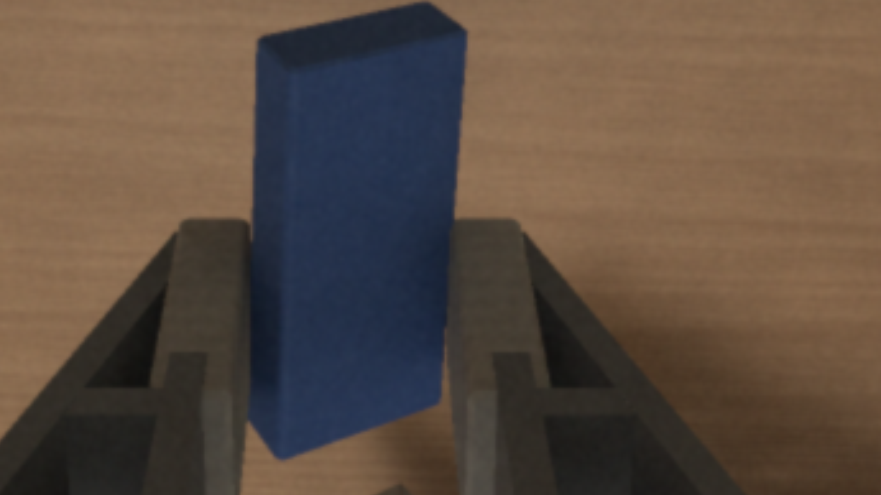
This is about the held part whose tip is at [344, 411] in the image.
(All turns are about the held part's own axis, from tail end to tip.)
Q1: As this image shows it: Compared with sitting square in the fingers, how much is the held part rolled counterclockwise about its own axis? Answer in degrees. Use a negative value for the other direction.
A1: 30
